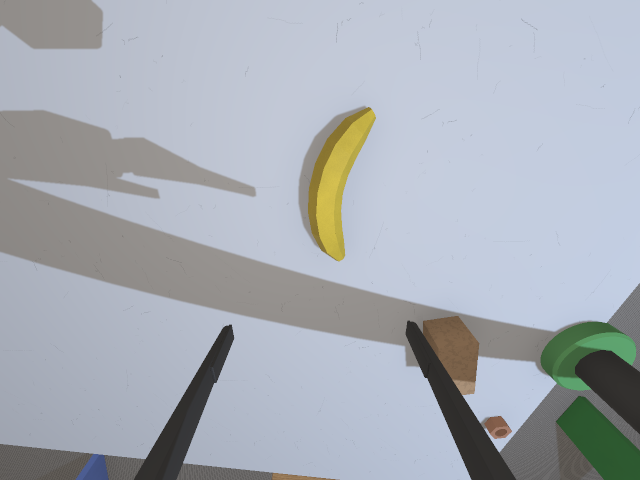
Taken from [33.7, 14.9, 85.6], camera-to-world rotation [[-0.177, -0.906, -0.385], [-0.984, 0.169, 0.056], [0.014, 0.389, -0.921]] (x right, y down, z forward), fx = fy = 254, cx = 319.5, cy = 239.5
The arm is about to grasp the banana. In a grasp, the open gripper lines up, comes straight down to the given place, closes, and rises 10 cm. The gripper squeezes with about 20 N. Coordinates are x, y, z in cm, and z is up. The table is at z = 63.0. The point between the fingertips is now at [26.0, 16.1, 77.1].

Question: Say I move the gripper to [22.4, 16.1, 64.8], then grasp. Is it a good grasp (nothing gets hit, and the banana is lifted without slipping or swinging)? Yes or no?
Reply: No

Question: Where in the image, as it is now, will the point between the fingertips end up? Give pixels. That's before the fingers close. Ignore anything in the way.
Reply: [325, 264]

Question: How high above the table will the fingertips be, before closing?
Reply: 1.8 cm
